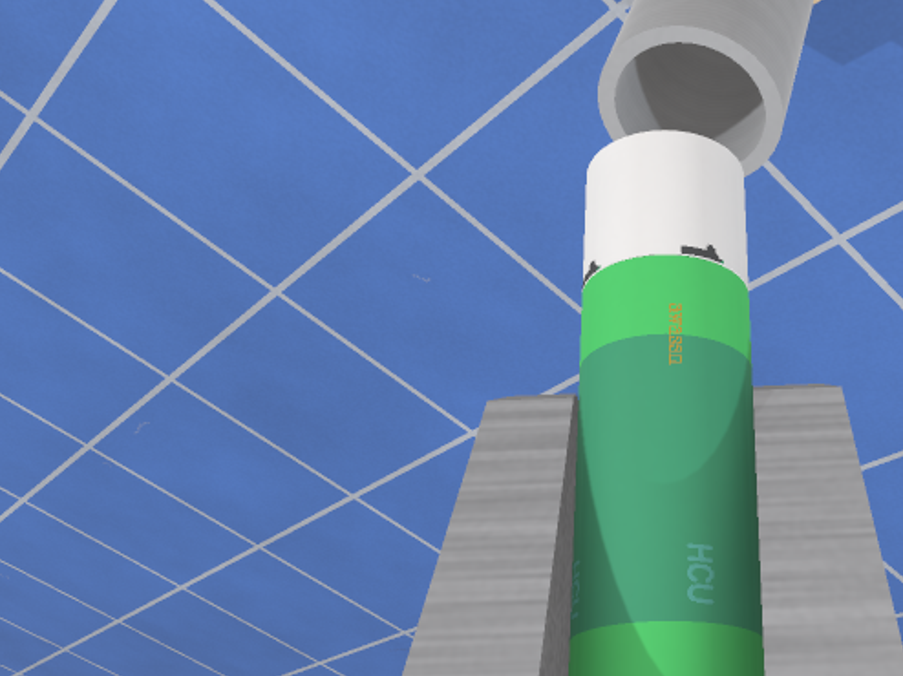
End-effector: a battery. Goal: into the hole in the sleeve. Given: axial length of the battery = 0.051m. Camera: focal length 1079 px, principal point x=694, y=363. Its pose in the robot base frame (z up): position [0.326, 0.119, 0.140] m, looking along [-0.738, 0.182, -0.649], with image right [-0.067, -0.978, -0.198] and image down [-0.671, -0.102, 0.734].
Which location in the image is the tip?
x=665, y=176
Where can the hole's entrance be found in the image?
x=689, y=111
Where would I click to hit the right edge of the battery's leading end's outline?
x=741, y=186
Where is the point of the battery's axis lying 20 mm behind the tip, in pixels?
x=665, y=374
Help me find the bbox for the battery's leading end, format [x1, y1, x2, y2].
[587, 126, 743, 220]
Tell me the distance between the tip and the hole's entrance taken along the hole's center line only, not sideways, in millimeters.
11
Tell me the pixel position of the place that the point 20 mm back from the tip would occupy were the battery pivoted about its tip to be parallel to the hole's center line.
x=610, y=334
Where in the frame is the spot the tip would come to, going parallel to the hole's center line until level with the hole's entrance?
x=688, y=109
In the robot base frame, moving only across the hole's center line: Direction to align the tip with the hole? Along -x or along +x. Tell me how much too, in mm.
0 mm
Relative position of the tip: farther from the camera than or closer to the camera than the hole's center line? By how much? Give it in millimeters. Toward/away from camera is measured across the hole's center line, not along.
0 mm
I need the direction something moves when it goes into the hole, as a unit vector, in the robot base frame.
[0.00, 0.00, -1.00]
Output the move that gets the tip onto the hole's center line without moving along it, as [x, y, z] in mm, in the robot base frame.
[-0.2, 0.0, 0.0]
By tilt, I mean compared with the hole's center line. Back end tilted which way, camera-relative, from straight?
Away from the camera.
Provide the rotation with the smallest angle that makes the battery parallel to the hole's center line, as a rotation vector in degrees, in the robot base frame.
[-11, 16, 0]
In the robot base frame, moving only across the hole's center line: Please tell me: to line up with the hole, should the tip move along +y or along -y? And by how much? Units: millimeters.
0 mm
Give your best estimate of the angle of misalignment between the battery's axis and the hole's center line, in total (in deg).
19.6
